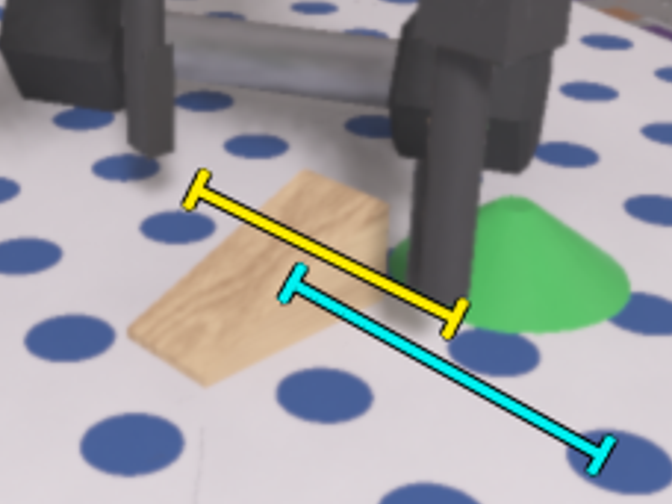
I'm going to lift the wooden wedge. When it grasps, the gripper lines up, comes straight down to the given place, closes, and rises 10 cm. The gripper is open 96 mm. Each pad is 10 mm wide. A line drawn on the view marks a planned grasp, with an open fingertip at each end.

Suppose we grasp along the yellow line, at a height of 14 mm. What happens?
It's held firmly, and lifts cleanly.
